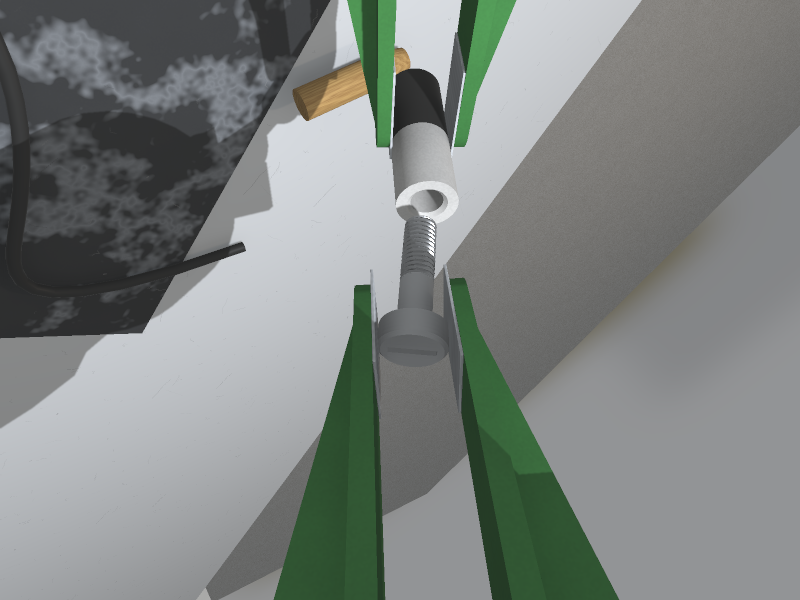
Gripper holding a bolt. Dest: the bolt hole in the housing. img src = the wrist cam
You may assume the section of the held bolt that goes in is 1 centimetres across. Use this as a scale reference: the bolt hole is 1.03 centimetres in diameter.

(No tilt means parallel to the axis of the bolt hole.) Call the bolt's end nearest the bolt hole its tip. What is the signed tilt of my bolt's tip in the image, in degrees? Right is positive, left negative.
7.7°

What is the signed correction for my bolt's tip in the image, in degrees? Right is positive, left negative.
-7.7°

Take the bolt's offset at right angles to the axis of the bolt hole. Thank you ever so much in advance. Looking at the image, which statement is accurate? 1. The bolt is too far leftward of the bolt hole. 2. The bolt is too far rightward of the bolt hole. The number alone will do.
1

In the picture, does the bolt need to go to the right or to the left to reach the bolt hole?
It needs to go to the right.

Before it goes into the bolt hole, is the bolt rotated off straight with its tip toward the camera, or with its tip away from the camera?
It's rotated with its tip away from the camera.

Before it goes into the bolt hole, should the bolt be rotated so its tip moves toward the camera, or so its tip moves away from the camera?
It should be rotated so its tip moves toward the camera.

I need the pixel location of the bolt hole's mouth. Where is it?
[427, 204]

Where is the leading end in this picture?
[420, 225]

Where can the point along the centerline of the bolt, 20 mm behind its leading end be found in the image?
[417, 277]

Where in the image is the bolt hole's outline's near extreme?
[426, 192]

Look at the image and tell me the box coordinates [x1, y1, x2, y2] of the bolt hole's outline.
[410, 192, 443, 215]

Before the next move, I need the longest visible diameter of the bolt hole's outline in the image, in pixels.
33 px

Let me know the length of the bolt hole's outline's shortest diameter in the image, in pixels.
23 px

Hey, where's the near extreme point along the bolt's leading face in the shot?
[419, 214]

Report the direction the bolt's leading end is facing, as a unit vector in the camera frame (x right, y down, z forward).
[0.07, -0.82, 0.57]

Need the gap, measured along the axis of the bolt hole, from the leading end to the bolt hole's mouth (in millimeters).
7.9 mm

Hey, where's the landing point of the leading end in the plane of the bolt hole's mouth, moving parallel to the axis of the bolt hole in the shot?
[418, 206]
